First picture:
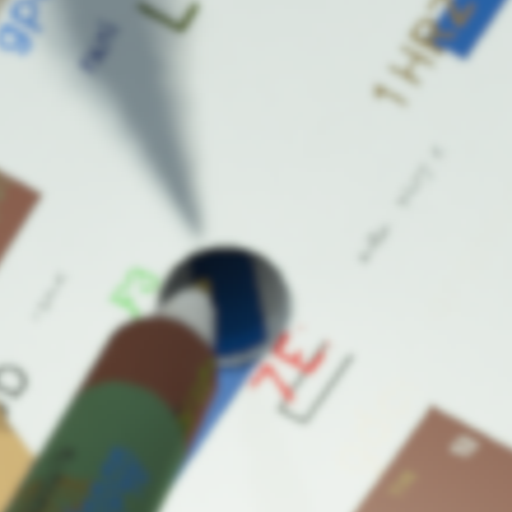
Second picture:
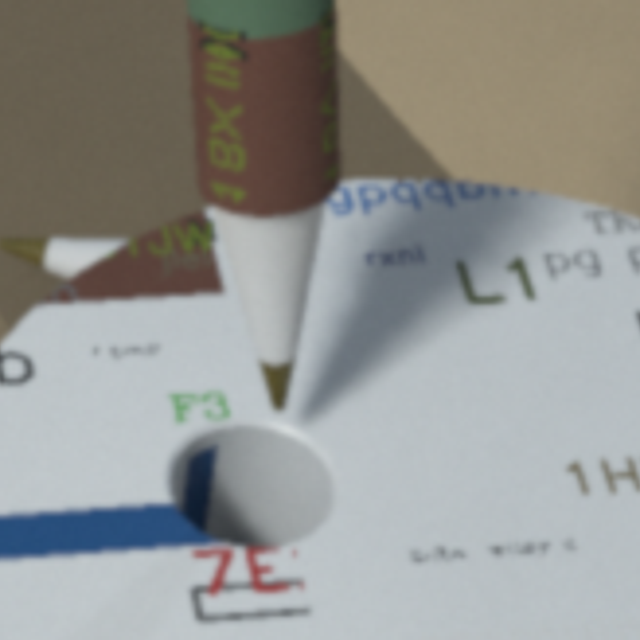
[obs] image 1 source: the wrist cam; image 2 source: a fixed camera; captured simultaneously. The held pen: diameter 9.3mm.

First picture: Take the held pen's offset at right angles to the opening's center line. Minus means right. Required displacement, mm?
-1.3 mm
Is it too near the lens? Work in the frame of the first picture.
Yes
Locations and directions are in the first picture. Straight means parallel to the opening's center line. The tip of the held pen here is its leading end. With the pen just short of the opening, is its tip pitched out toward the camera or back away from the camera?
Back away from the camera
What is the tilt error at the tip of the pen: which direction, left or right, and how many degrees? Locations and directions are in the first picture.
Right, 14°
